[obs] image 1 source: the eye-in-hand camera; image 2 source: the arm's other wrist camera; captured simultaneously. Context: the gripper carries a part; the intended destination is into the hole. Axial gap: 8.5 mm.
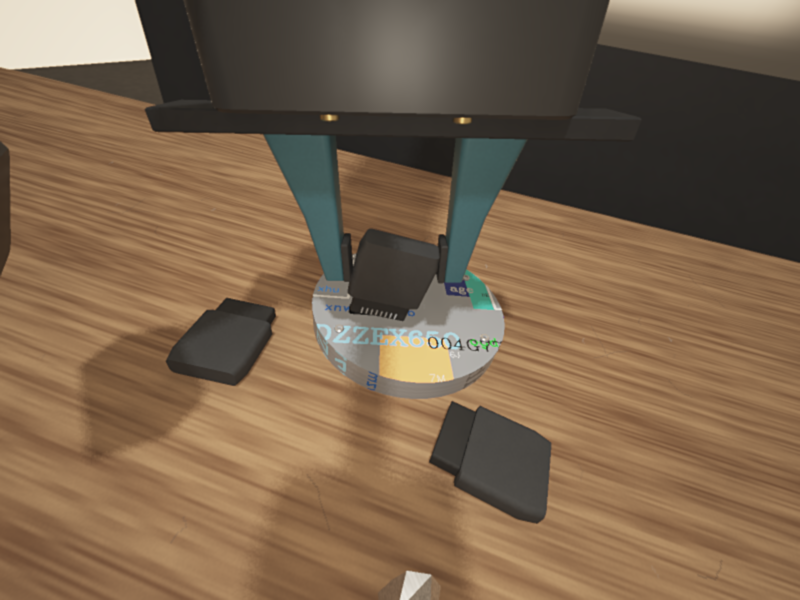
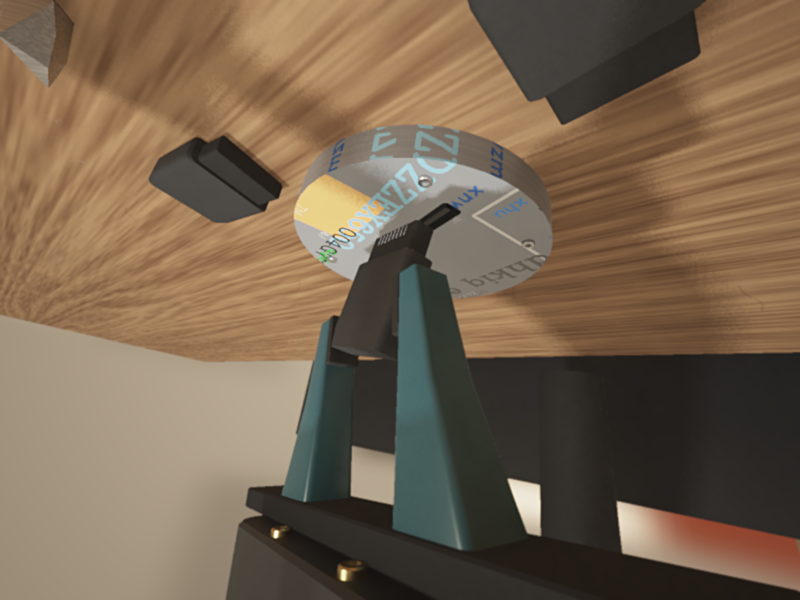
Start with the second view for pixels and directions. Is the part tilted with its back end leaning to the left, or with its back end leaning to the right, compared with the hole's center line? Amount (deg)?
10° left
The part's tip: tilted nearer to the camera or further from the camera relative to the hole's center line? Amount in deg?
4° nearer
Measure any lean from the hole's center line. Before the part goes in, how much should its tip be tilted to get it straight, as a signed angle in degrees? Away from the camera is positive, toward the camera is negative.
+4°
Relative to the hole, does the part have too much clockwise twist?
Yes.
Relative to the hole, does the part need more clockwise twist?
No.
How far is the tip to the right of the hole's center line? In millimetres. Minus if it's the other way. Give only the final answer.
-7.9
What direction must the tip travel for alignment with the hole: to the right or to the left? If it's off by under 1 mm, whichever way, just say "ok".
Right
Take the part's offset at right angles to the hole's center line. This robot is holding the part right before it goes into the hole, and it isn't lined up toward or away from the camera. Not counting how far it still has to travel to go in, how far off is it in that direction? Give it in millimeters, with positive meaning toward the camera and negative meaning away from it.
+4.3 mm
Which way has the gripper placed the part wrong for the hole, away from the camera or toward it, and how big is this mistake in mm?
Toward the camera, 4.3 mm.
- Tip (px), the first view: [378, 310]
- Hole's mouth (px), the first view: [375, 310]
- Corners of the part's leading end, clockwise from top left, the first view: [351, 299], [404, 310], [404, 322], [349, 311]
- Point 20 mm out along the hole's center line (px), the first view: [379, 277]
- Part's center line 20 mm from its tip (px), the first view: [390, 279]
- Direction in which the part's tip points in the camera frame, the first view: [-0.28, 0.66, 0.70]
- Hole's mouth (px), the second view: [428, 223]
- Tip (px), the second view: [402, 235]
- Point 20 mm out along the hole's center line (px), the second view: [422, 277]
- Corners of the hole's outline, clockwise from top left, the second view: [399, 233], [445, 201], [463, 212], [415, 241]
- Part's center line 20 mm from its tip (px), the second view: [382, 292]
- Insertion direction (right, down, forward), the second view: [0.14, -0.91, 0.38]
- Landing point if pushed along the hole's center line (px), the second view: [406, 212]
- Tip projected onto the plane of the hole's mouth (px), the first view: [376, 324]
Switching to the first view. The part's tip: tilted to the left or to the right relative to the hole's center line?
Left
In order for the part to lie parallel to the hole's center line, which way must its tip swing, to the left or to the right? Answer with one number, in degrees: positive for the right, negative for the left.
9
